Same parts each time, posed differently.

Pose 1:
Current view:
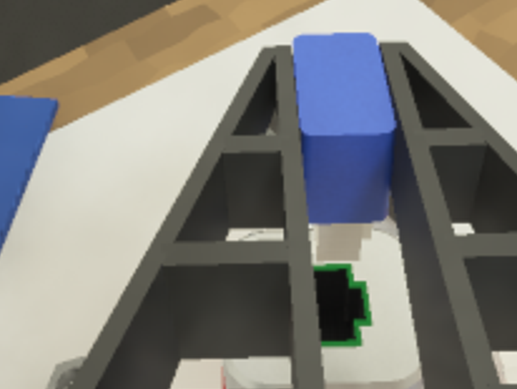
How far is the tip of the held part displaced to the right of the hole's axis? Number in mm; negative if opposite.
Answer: -0.1
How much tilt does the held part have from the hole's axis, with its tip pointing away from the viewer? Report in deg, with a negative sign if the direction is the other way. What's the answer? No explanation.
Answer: 0.2
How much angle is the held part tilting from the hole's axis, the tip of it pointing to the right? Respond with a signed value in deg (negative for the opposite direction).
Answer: -0.1
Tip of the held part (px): (333, 225)
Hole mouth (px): (331, 303)
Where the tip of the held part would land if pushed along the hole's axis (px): (330, 304)
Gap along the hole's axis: 24.6 mm

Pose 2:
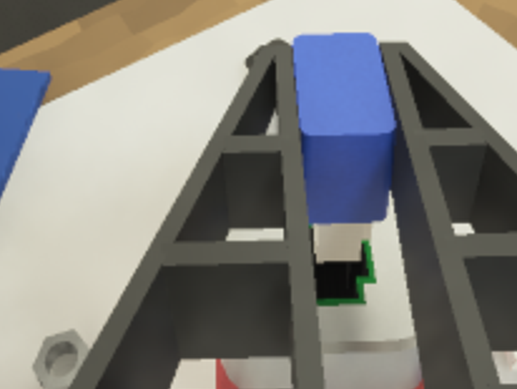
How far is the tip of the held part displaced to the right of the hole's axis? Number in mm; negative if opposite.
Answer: 0.0
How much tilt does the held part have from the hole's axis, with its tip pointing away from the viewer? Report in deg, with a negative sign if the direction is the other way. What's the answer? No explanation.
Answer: 0.0
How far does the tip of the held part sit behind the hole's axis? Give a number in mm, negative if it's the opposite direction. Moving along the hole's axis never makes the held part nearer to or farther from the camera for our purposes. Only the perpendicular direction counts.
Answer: 0.0
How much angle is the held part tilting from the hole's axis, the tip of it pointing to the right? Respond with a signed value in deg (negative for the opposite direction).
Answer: 0.0
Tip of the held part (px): (333, 225)
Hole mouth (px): (332, 261)
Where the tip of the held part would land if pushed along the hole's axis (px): (332, 261)
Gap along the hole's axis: 10.5 mm

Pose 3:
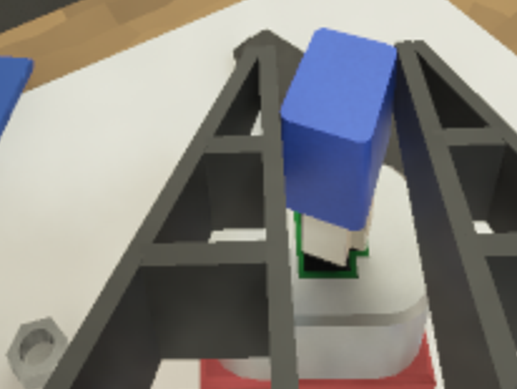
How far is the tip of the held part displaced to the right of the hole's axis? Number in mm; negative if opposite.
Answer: 1.4
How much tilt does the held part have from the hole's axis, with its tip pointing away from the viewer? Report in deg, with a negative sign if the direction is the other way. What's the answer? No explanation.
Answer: 1.4
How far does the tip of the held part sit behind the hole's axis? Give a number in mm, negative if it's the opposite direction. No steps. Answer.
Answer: -0.1
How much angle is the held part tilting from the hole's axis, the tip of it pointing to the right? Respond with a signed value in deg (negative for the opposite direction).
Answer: 1.7
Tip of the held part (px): (333, 225)
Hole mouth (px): (323, 234)
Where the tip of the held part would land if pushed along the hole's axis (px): (332, 236)
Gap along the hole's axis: 3.0 mm

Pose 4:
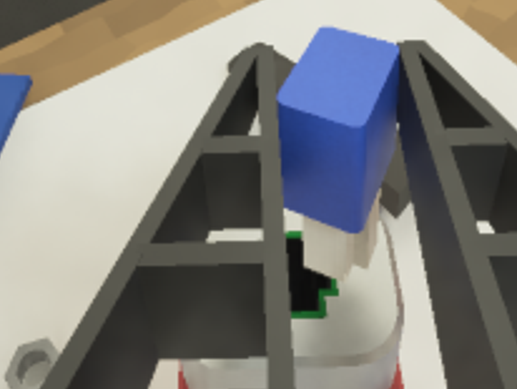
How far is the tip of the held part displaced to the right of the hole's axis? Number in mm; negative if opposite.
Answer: 6.7
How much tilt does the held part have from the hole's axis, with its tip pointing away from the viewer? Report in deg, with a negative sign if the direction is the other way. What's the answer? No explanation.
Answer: -7.0
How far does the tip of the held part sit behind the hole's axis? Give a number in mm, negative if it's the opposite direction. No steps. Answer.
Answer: -0.6
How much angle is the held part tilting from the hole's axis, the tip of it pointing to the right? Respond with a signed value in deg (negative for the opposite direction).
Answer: 1.1
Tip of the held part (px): (337, 243)
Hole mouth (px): (294, 273)
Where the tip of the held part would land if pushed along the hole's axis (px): (335, 280)
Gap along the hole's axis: 10.9 mm

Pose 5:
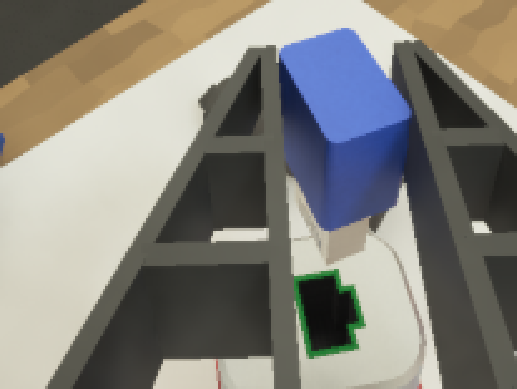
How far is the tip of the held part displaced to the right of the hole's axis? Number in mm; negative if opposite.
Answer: 0.0
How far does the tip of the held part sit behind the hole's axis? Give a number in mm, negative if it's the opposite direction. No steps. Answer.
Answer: 0.0
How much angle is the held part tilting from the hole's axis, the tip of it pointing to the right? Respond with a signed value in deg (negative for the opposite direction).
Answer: -1.2
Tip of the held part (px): (328, 225)
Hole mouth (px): (323, 311)
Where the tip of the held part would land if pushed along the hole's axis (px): (323, 311)
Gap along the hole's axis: 27.7 mm

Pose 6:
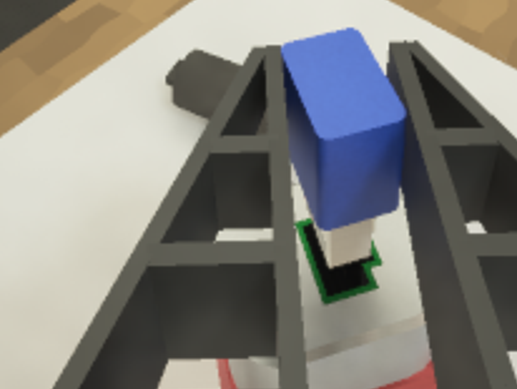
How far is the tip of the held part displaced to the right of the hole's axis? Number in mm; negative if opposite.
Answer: 0.0
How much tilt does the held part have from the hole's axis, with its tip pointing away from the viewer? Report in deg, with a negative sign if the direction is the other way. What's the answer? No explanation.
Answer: -0.5
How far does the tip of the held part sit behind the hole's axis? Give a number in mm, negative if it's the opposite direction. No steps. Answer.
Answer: 0.1
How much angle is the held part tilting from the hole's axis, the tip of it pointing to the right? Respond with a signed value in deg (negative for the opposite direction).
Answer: 0.5
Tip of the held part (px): (336, 228)
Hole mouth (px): (334, 254)
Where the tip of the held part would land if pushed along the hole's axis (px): (334, 253)
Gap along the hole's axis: 7.3 mm

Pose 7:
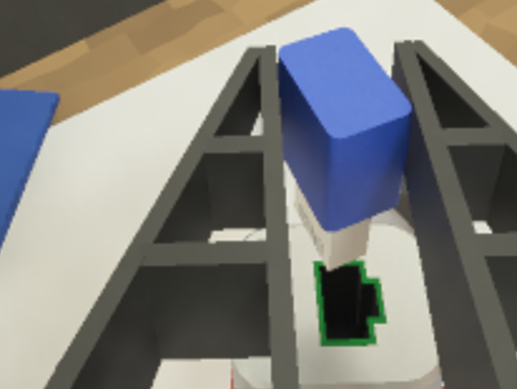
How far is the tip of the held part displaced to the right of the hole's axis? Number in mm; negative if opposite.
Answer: -3.0
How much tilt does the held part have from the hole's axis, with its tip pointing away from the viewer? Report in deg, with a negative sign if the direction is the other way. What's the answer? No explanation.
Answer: -2.1
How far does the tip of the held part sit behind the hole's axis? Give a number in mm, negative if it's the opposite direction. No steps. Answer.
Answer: 0.6
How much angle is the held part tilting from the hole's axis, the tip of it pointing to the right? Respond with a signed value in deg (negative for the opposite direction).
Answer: -1.4
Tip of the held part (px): (329, 230)
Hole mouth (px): (343, 301)
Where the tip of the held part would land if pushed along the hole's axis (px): (326, 294)
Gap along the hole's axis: 19.9 mm

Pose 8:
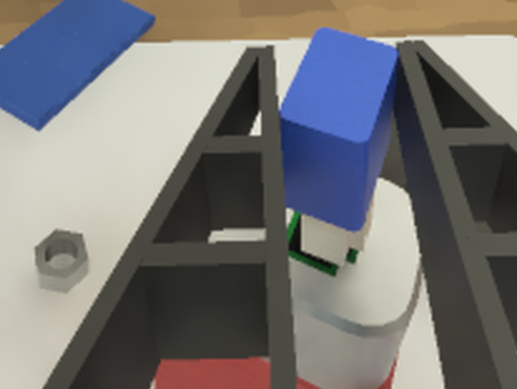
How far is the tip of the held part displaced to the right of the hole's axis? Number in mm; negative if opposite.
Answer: 2.0
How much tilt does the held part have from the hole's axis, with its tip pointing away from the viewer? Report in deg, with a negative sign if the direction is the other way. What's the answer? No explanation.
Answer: 6.5
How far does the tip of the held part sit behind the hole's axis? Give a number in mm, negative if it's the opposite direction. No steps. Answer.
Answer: -0.2
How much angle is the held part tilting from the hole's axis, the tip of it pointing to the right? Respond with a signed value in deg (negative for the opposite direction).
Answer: 6.9
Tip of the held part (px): (333, 225)
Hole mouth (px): (319, 226)
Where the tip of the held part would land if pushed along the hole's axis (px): (331, 232)
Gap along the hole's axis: 1.7 mm
